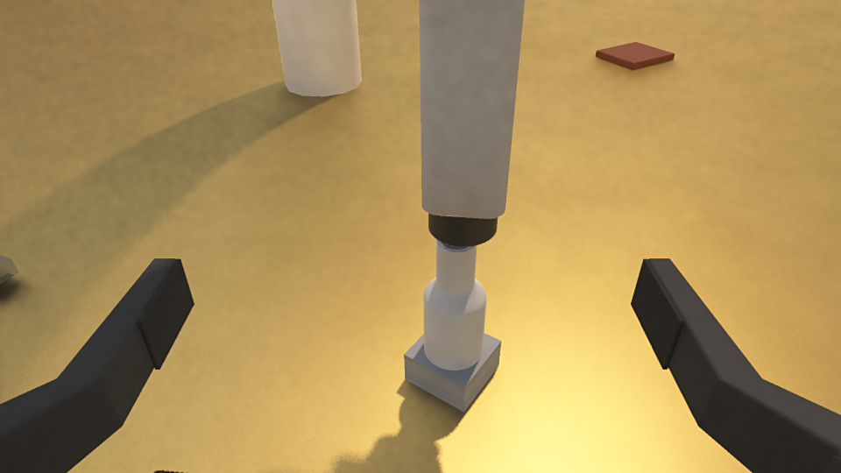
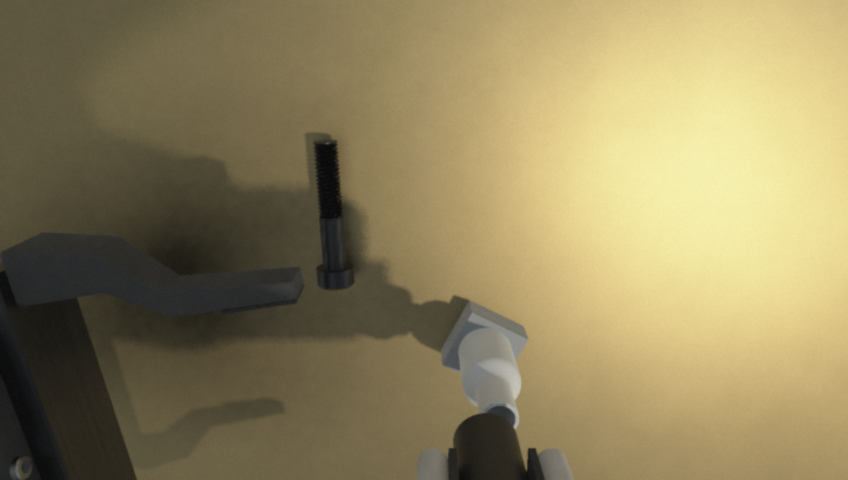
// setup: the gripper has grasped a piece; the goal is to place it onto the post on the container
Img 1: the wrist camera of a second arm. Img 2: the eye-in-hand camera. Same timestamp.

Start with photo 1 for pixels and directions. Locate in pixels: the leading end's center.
(462, 227)
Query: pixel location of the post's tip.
(456, 239)
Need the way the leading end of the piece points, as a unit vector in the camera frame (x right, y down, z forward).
[0.01, 0.82, 0.58]
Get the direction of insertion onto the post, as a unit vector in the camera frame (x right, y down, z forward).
[0.01, 0.82, 0.58]
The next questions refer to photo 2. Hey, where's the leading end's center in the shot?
(485, 440)
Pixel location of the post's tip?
(499, 420)
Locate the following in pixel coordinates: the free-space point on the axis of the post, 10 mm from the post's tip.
(504, 442)
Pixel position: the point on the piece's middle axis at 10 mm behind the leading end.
(489, 465)
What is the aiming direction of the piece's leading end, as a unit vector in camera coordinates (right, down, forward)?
[0.00, -0.27, 0.96]
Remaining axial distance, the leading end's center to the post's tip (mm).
7.1 mm
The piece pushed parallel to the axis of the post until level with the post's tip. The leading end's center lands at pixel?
(482, 425)
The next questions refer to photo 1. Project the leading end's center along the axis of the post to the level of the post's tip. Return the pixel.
(461, 250)
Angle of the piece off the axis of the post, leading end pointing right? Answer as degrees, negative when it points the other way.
0
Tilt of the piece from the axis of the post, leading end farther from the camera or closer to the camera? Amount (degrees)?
0 degrees
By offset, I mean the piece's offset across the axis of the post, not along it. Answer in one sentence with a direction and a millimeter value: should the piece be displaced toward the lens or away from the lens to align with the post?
It should be displaced 4.7 mm away from the lens.
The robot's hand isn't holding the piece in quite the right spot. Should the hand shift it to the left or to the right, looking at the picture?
It should shift it to the left.
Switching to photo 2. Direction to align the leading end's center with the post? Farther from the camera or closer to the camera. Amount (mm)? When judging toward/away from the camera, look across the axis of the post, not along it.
closer, 0.7 mm
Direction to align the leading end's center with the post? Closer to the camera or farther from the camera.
closer
